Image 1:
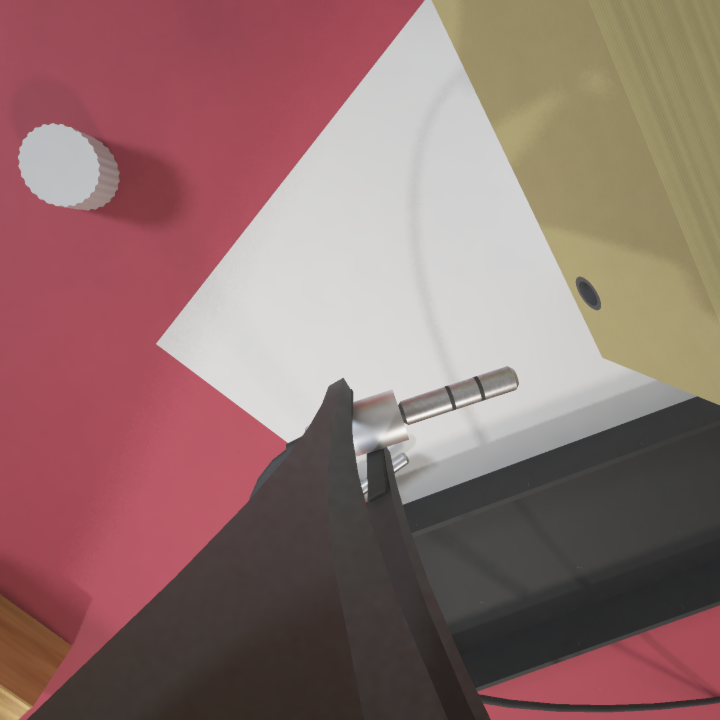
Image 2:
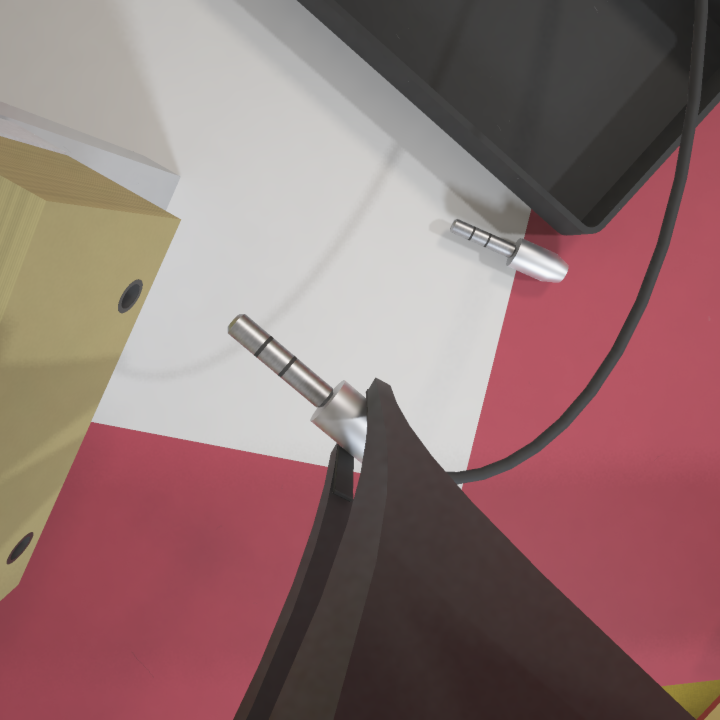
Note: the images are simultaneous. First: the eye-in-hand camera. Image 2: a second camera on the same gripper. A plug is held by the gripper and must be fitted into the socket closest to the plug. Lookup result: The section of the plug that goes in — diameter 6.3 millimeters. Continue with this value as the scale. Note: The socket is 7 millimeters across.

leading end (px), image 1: (515, 376)
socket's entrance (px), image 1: (588, 293)
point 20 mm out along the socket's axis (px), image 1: (517, 334)
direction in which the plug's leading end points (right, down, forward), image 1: [0.95, -0.32, -0.04]
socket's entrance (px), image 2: (130, 296)
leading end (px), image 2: (233, 321)
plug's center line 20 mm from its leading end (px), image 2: (296, 374)
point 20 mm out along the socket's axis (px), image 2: (202, 335)
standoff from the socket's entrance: 26.0 mm
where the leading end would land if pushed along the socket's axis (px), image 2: (136, 267)
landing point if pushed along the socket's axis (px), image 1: (608, 323)
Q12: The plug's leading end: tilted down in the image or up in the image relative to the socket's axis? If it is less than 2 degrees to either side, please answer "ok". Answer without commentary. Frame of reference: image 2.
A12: up
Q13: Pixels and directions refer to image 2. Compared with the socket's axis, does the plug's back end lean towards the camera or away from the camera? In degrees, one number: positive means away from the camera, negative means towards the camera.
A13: 4.8
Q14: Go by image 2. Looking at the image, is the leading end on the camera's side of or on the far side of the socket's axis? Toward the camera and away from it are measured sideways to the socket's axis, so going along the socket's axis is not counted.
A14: camera's side
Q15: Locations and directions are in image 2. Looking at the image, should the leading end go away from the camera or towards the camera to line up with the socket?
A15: away
